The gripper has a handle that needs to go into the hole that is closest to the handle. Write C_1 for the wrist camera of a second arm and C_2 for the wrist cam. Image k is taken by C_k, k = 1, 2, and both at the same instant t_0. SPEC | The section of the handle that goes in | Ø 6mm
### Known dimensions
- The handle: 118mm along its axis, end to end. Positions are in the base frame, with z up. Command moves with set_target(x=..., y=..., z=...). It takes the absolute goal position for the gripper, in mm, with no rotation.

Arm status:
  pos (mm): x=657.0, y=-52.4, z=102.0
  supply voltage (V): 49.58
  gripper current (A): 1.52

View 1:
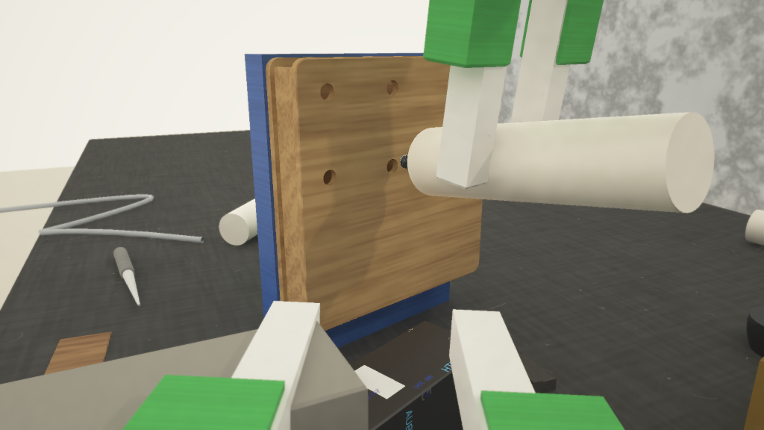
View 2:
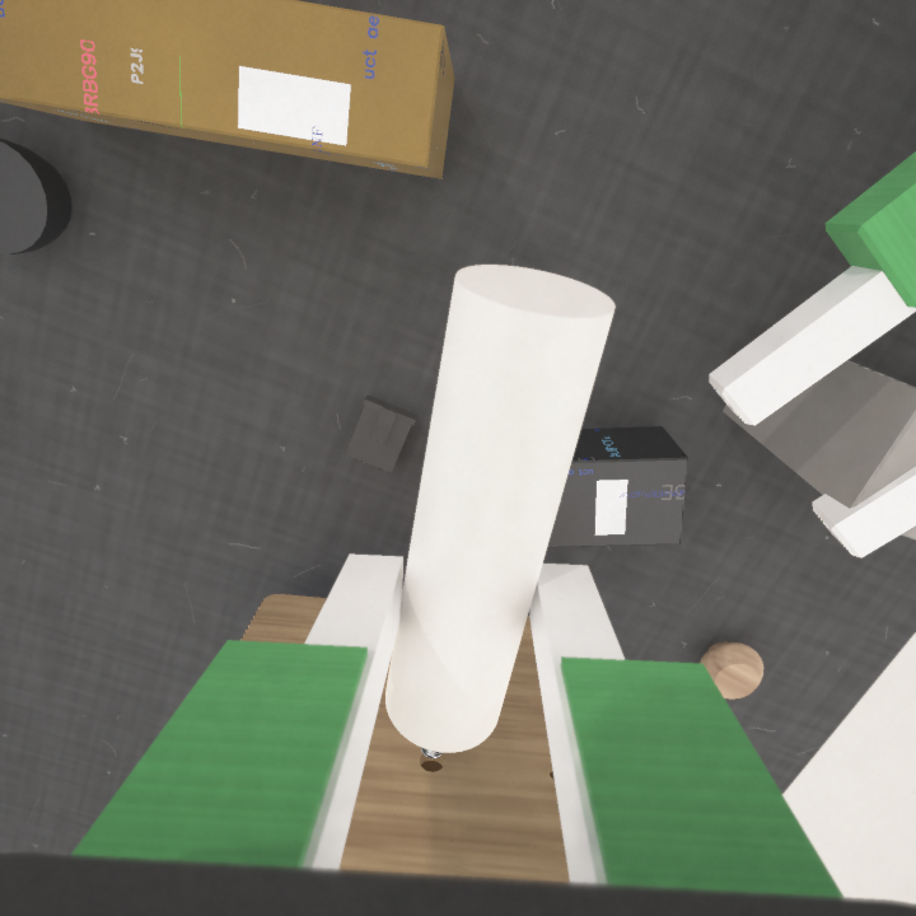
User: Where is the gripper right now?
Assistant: x=657.0, y=-52.4, z=102.0
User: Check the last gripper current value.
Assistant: 1.52 A
